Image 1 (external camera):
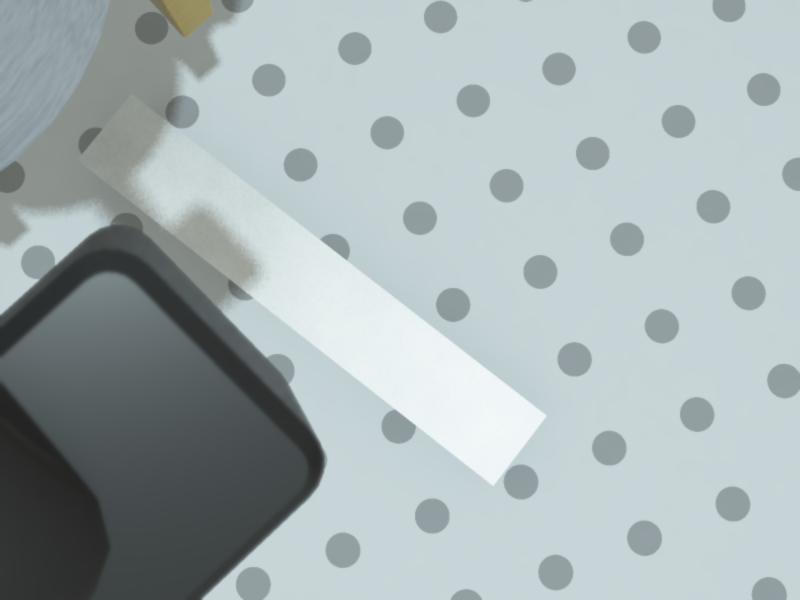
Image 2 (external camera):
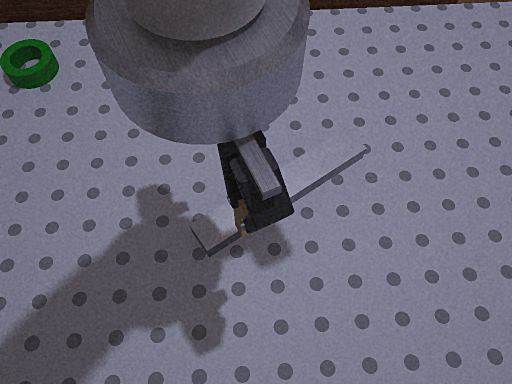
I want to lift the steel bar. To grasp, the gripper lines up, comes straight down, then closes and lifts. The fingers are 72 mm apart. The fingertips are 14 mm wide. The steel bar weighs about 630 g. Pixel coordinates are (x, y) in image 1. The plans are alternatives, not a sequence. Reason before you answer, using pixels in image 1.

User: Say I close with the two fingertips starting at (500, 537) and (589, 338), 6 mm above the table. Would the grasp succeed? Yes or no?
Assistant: Way in: clear.
The fingers overlap it by 11 mm from their tips.
They meet a corner or a slope.
That's too steep for friction to hold.
Answer: No

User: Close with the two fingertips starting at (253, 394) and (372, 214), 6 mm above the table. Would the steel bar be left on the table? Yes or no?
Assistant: Way in: clear.
The fingers overlap it by 10 mm from their tips.
Width at the pads: 28 mm
Once gripped, the pads press on it about 5° from head-on.
Weight: about 630 g
Center of mass: (311, 288), 3 mm horizontally from the middle of where it's gripped
The pads can hold that.
Answer: No
